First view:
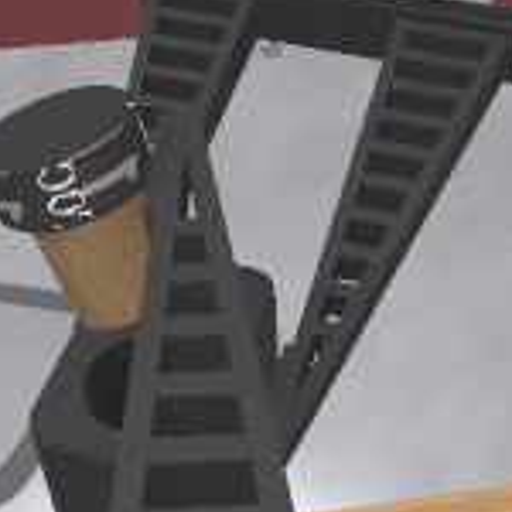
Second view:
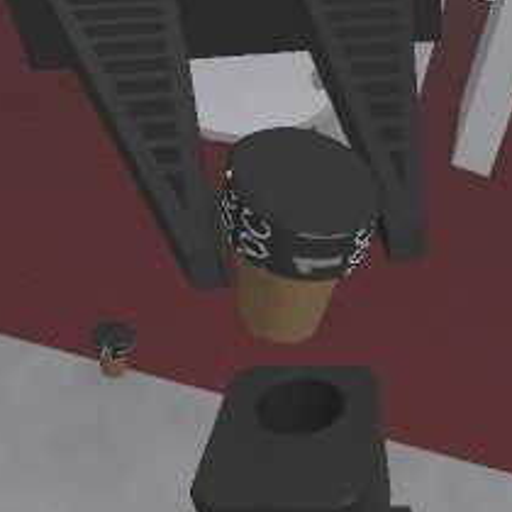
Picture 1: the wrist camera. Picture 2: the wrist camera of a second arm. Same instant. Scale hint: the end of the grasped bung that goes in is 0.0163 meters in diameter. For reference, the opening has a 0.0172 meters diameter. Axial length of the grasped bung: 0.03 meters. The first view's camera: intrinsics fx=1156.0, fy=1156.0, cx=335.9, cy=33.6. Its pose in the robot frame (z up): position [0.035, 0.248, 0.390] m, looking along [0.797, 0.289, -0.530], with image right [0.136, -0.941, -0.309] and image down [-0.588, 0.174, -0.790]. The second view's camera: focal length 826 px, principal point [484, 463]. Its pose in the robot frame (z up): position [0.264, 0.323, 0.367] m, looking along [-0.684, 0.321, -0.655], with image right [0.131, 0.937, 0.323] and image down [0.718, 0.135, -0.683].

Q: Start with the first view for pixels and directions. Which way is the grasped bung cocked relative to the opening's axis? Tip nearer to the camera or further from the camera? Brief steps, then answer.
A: If it were straight, the grasped bung would be seen about 39° from end-on
It's seen about 60° from end-on
Its tail end leans 60 - 39 = 21° further from the camera, so its tip points nearer to the camera
So: nearer

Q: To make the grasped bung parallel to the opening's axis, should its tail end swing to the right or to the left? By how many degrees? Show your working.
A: Tip at [124, 298]
20 mm back along its center line: [77, 182]
If it were straight, that would be at [106, 206]
The difference has a component of 25.1 px to the left
At about 7.5 px/mm, that's 25.1 / 7.5 = 3.3 mm
Its tail end leans asin(3.3 / 20) = 9° that way, so its tip points to the right
So: right, 9 deg
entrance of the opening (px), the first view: [138, 382]
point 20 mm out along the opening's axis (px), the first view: [123, 303]
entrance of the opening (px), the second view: [300, 406]
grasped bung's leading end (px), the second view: [280, 312]
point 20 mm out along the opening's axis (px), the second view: [282, 317]
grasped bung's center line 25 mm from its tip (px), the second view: [302, 200]
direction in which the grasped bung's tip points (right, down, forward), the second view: [-0.33, 0.53, 0.78]
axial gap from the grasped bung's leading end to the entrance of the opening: 21.0 mm
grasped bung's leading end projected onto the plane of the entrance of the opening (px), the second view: [298, 406]
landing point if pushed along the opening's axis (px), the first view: [139, 382]

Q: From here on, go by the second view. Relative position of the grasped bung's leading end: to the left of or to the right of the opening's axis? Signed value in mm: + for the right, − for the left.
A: -0.3
